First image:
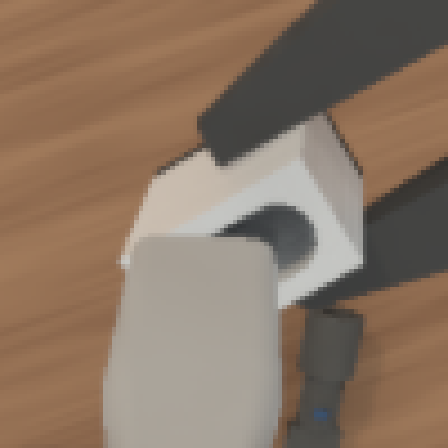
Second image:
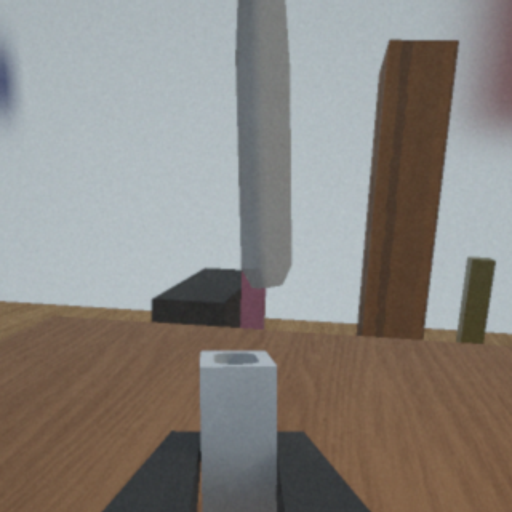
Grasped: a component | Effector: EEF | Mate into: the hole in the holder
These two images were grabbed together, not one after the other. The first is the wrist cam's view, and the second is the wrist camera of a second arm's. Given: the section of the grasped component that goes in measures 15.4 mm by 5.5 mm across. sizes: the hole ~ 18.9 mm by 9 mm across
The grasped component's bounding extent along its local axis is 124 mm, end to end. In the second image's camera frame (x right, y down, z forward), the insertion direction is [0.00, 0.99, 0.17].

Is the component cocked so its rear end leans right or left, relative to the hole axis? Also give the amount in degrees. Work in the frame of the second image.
1 deg left
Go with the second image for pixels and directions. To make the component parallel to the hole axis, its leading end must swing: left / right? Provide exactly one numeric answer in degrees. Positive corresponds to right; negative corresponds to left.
-1
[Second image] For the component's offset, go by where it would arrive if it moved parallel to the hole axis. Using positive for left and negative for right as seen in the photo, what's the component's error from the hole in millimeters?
-7 mm
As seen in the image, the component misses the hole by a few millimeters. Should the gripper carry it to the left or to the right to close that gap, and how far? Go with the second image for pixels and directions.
To the left, 7 mm
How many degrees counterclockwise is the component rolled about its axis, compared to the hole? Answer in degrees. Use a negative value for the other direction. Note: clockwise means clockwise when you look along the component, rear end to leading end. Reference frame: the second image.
-34
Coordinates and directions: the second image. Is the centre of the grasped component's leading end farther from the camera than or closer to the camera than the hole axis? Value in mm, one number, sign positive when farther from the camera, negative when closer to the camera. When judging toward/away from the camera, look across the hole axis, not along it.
0
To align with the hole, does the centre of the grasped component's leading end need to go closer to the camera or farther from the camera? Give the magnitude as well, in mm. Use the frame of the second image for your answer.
0 mm
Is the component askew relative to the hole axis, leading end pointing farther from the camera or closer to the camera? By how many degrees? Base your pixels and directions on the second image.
3 deg farther
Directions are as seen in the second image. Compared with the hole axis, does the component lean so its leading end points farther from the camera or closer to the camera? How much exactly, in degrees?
3 deg farther
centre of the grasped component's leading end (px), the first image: (204, 250)
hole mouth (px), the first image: (241, 262)
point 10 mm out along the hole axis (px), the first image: (235, 289)
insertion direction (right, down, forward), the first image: [0.06, -0.36, 0.93]
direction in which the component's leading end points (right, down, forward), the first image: [0.00, -0.35, 0.94]
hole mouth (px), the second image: (235, 358)
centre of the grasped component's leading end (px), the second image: (267, 286)
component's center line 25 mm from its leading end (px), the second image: (265, 156)
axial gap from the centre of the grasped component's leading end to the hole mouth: 15 mm
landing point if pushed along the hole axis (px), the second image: (267, 358)
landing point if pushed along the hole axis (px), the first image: (214, 212)
